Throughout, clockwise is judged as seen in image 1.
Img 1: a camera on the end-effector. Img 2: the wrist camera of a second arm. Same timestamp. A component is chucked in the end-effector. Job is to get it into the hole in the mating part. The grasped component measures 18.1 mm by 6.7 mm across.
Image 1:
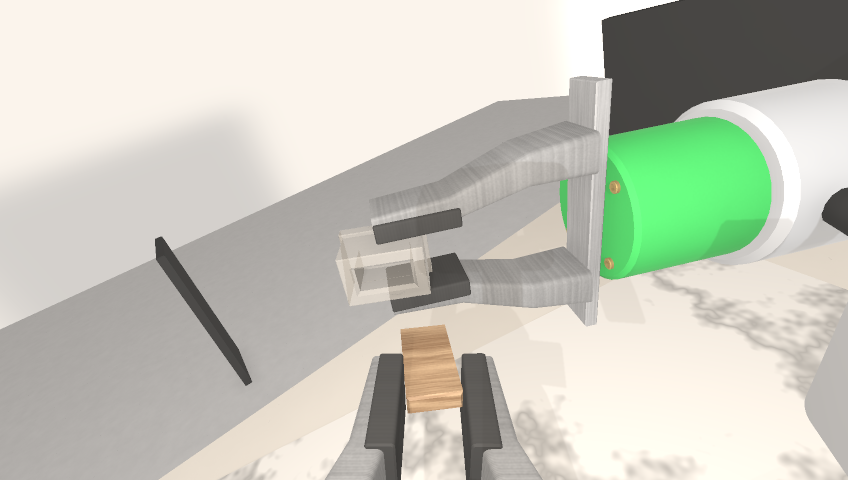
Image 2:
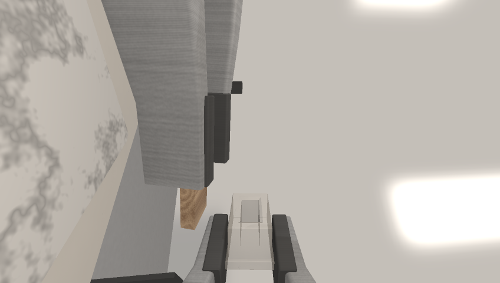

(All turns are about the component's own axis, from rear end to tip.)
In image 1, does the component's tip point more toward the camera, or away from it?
Away
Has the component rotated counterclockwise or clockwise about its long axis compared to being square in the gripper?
Counterclockwise
